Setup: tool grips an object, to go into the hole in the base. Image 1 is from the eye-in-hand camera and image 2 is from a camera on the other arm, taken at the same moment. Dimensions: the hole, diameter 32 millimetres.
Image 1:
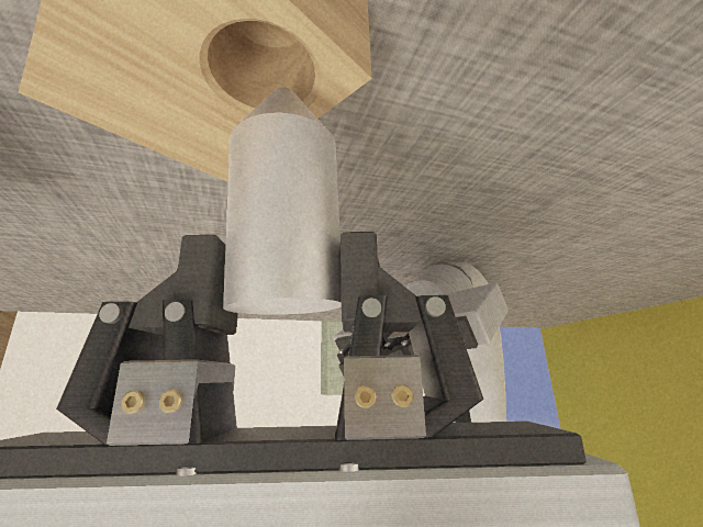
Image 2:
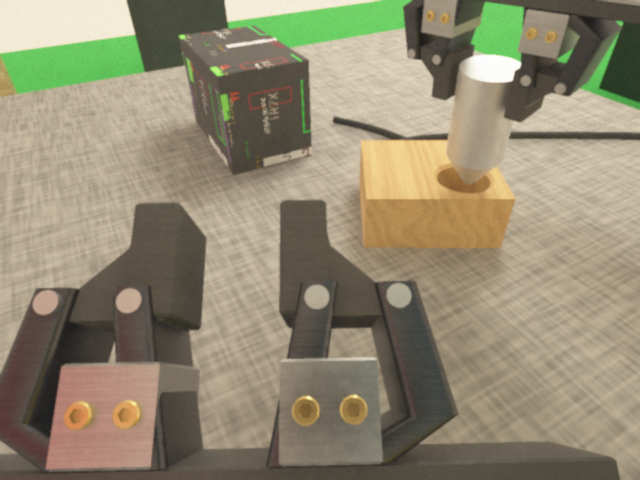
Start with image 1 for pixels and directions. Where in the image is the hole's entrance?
(262, 76)

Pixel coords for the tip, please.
(284, 94)

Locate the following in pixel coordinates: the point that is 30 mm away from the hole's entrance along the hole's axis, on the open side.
(256, 158)

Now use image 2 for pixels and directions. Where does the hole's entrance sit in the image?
(464, 177)

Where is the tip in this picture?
(468, 180)

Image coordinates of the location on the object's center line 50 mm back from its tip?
(485, 102)

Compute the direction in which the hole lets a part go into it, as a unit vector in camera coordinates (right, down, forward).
[0.01, 0.78, 0.63]

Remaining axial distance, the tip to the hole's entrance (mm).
2.1 mm

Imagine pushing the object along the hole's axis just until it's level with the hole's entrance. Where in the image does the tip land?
(468, 183)

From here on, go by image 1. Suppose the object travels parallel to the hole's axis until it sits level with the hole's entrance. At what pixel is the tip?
(284, 89)

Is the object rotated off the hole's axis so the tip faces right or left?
left

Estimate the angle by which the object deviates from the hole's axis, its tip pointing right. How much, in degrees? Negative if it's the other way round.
-3

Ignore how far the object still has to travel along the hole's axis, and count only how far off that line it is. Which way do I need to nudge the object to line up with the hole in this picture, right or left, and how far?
Left, 6.8 mm

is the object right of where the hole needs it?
yes

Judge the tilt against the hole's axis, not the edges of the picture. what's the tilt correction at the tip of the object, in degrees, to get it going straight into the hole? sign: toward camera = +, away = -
-4°

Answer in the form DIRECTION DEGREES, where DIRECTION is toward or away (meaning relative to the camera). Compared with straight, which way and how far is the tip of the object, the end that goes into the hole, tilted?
toward 4

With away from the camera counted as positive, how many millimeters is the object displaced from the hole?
3.5 mm

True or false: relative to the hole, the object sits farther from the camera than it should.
True

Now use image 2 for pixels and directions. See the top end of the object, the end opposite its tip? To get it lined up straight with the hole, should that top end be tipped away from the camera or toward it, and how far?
Away from the camera, 5 degrees.

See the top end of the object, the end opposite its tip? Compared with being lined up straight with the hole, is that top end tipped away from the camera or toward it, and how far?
Toward the camera, 5 degrees.
